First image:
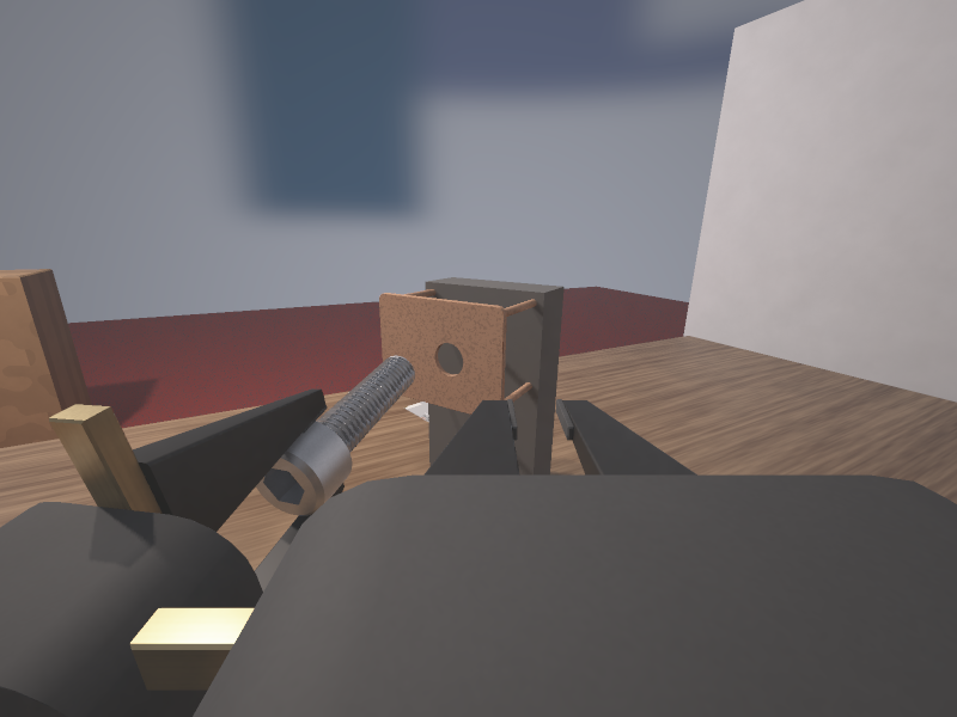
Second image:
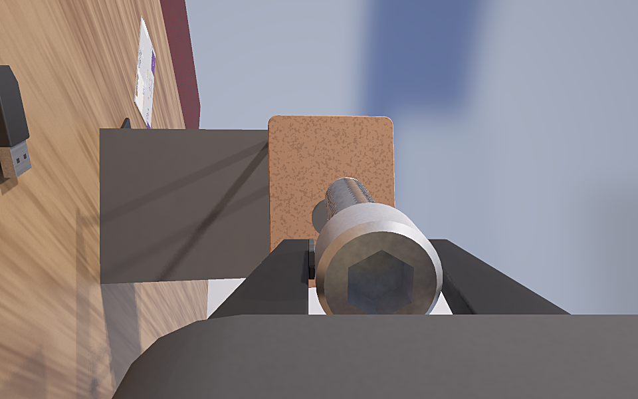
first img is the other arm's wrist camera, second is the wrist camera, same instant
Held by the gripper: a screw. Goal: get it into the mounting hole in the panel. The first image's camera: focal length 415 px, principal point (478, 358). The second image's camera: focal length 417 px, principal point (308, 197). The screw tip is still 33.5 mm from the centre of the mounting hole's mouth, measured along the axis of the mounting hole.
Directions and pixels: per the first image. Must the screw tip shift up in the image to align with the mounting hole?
No

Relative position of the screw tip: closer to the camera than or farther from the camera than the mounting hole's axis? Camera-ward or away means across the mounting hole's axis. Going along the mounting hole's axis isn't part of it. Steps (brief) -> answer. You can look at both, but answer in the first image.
Leading end at (399, 371), mounting hole at (448, 359)
Gap along the axis ≈ 33.5 mm
Pushed straight in, it lands at (435, 356)
Its miss has a component of 10.6 px farther from the camera
Scale that way ≈ 1.26 px/mm
Offset = 10.6 / 1.26 = 8.4 mm
=> Farther

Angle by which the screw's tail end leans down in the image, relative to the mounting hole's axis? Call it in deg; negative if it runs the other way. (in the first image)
14

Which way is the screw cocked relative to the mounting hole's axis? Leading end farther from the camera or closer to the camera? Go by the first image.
Farther
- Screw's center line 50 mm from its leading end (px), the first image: (350, 419)
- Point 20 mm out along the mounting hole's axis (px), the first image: (428, 368)
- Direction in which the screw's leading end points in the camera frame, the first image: [0.28, -0.42, 0.87]
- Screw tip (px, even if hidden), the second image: (345, 197)
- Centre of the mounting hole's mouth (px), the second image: (330, 217)
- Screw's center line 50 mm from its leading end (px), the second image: (358, 230)
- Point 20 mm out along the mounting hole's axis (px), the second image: (338, 218)
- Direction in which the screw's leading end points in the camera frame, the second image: [0.00, -0.22, 0.98]
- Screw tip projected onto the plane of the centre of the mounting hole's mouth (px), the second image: (331, 199)
